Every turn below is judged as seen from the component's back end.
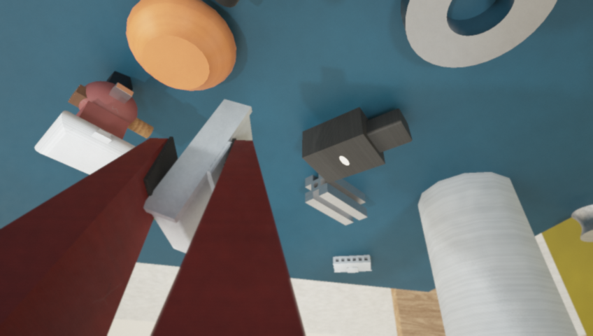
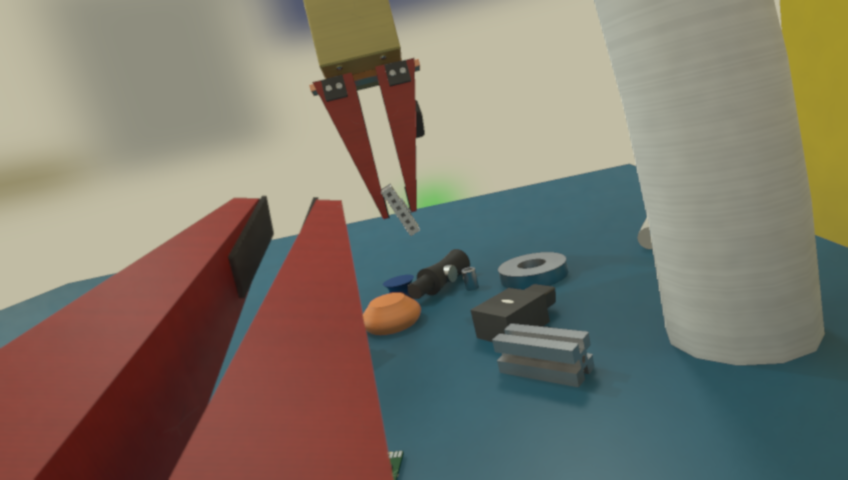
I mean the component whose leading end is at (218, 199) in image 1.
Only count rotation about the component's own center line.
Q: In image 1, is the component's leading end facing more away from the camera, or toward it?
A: away
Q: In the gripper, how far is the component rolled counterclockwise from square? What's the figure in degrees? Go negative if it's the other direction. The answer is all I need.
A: -19.9
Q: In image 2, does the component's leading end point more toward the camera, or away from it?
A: toward
